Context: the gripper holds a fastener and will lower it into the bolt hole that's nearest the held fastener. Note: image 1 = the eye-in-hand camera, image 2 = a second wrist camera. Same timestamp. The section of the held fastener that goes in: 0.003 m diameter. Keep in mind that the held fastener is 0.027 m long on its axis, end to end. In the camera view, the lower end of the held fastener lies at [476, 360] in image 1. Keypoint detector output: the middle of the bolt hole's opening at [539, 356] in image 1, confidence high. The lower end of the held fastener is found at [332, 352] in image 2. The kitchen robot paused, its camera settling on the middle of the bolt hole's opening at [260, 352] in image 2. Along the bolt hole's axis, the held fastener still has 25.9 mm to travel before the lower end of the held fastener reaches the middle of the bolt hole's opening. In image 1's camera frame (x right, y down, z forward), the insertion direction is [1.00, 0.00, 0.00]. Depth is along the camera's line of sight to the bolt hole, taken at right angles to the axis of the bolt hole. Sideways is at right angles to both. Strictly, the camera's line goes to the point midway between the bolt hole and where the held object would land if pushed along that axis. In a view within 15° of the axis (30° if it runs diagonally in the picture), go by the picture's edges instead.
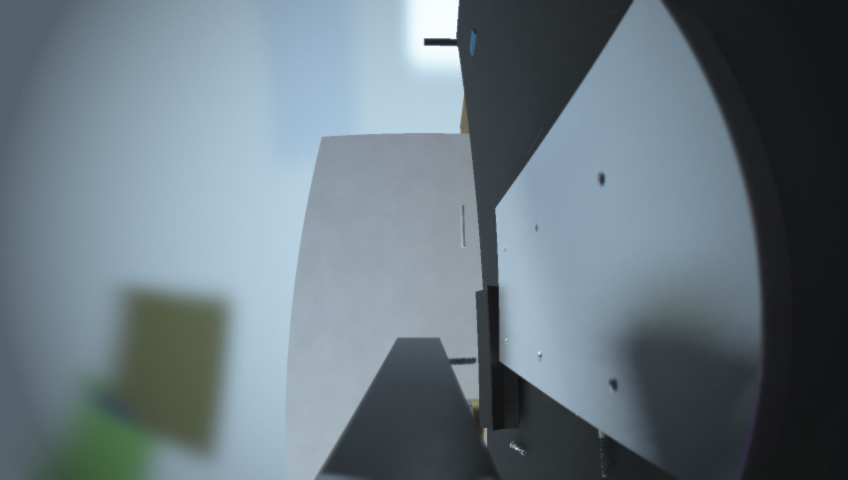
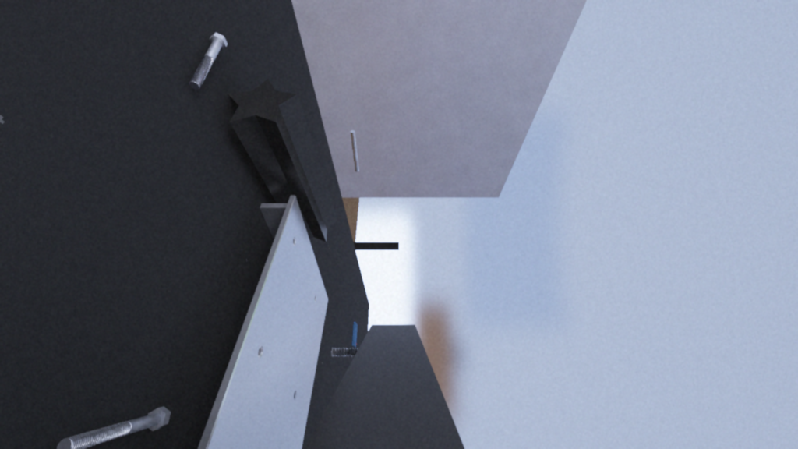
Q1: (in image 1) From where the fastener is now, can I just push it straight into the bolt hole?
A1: Yes. It's lined up and straight, so slide it straight in.

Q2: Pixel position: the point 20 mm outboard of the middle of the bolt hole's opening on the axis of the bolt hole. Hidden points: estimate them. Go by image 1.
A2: [491, 359]

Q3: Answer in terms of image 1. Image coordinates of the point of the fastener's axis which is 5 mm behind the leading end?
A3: [463, 361]

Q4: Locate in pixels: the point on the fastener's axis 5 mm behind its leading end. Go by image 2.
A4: [346, 352]

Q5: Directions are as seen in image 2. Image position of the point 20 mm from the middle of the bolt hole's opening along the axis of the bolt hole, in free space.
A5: [316, 352]

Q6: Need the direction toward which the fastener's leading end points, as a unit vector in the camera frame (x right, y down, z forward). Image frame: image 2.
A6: [-1.00, 0.00, 0.00]

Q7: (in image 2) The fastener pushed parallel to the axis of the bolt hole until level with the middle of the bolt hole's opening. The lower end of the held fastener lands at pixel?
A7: [260, 352]

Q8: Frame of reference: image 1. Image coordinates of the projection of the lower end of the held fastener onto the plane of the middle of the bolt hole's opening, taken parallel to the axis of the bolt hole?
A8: [540, 356]

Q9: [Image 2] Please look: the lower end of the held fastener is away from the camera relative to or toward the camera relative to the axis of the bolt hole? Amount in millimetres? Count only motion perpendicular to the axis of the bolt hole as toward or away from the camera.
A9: toward, 0.1 mm

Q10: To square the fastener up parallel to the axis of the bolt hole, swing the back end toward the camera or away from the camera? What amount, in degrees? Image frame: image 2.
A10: away, 0.1 deg
